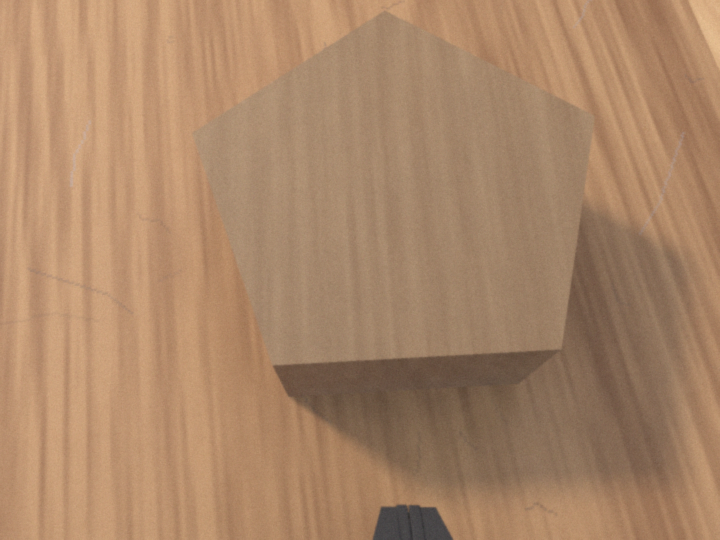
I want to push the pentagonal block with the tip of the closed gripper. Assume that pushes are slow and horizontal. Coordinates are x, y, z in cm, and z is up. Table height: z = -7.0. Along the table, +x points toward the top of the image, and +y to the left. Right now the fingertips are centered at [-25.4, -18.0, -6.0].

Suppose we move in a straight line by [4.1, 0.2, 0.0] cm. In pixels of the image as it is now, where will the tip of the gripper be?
[393, 311]

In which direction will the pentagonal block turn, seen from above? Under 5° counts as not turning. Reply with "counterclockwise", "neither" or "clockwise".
neither

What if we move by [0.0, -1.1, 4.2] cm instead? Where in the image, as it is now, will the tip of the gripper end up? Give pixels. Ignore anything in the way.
[533, 538]
